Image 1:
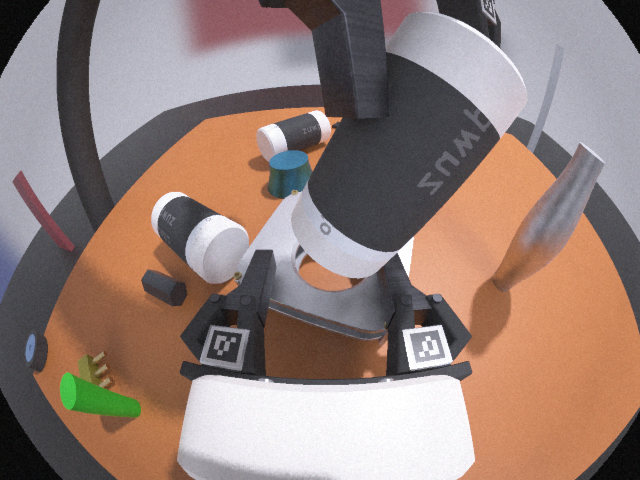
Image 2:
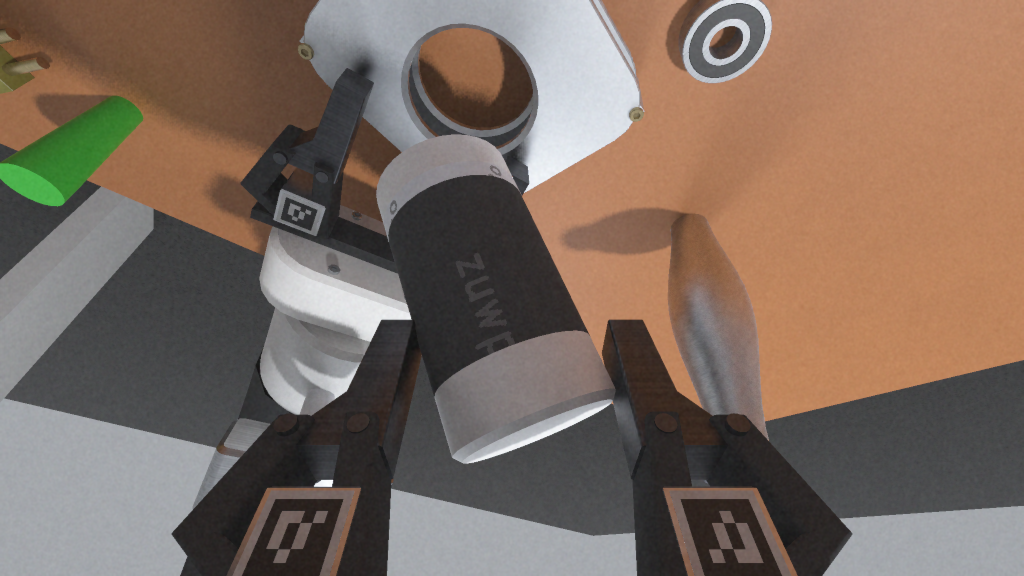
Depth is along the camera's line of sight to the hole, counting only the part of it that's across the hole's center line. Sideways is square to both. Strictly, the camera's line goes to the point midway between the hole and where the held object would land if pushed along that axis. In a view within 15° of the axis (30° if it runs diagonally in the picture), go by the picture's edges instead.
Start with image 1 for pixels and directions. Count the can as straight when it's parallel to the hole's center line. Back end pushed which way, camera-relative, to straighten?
Toward the camera.
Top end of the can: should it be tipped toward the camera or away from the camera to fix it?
toward
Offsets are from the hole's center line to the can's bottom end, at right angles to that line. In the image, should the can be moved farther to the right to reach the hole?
No
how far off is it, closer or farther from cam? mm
closer, 14 mm
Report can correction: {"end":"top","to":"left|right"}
{"end":"top","to":"left"}
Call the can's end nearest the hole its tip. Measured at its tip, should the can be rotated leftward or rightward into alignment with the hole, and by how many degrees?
Rightward, 28°
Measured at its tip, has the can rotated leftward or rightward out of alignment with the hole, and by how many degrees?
Leftward, 28°
